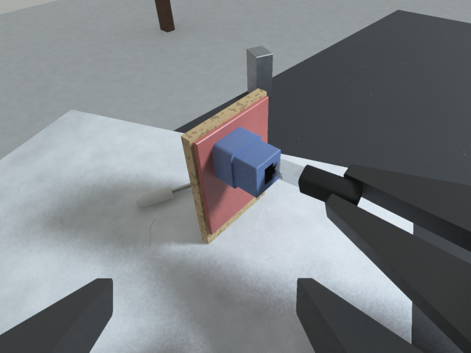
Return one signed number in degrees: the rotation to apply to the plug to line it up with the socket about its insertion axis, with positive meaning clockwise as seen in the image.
21
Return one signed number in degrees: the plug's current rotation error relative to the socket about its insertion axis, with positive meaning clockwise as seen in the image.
-21
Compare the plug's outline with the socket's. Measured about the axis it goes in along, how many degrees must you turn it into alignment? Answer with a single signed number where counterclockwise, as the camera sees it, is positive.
-21 degrees
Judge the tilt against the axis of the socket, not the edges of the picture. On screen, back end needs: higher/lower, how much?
Lower, 7°
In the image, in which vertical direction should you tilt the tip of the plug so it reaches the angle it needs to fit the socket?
Up
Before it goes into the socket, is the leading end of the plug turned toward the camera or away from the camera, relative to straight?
toward
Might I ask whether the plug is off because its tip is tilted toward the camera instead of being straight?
Yes
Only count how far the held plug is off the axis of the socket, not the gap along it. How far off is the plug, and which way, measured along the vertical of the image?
5 mm toward the top
